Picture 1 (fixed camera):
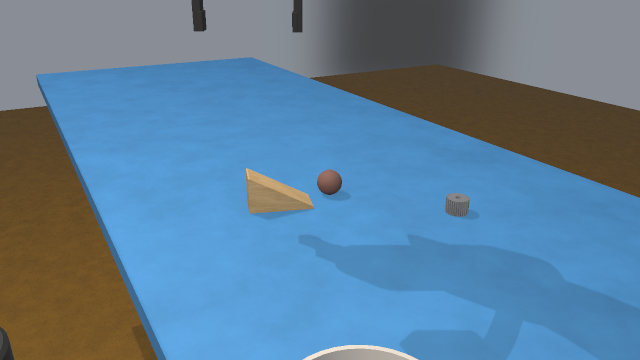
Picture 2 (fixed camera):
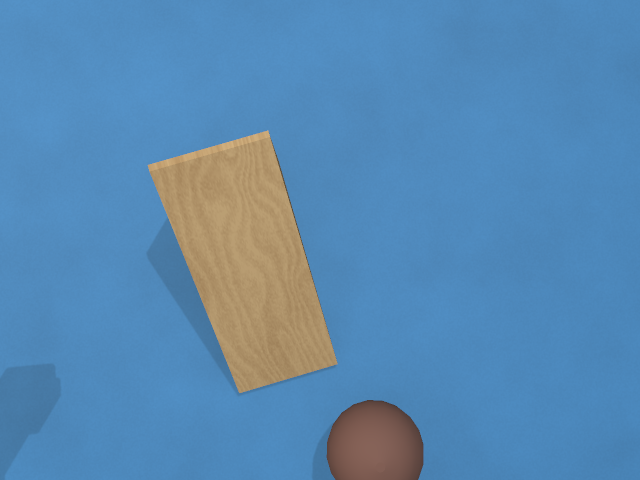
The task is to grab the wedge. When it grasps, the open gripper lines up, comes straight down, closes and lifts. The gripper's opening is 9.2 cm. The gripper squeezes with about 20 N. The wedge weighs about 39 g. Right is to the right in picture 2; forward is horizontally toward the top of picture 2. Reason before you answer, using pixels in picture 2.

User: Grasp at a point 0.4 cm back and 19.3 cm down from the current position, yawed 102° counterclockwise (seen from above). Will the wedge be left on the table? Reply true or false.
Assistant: Open fingertips: [106, 243] and [360, 164]
Their height above the table: 1.1 cm
Way in: clear.
The fingers overlap it by 3.1 cm from their tips.
Width at the pads: 3.5 cm
Once gripped, the pads press on it head-on.
Weight: about 39 g
Center of mass: [246, 243], 1.5 cm horizontally from the middle of where it's gripped
The pads can hold that.
Answer: false
